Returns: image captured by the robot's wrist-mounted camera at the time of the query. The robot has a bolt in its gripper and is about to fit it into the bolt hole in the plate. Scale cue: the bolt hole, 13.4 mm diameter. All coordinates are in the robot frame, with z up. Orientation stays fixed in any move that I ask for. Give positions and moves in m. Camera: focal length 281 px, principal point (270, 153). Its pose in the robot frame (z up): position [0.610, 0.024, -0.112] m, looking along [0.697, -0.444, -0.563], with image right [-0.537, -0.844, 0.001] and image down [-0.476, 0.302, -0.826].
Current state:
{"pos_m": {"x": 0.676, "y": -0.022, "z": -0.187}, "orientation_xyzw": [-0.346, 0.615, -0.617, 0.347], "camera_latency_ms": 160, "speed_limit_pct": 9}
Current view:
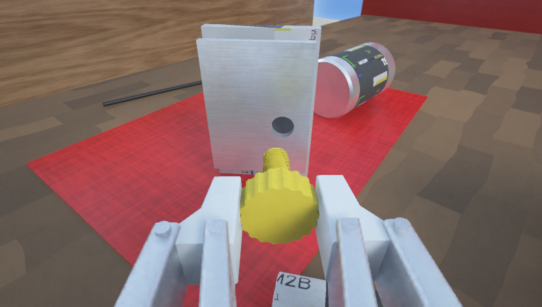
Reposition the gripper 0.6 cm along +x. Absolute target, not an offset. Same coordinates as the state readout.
{"x": 0.682, "y": -0.022, "z": -0.187}

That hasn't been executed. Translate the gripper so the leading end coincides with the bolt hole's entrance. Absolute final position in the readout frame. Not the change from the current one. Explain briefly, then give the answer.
Now at {"x": 0.676, "y": -0.022, "z": -0.187}
Move by {"x": 0.028, "y": -0.023, "z": -0.004}
x: 0.676 + 0.028 = 0.704
y: -0.022 - 0.023 = -0.045
z: -0.187 - 0.004 = -0.191
Answer: {"x": 0.704, "y": -0.045, "z": -0.191}
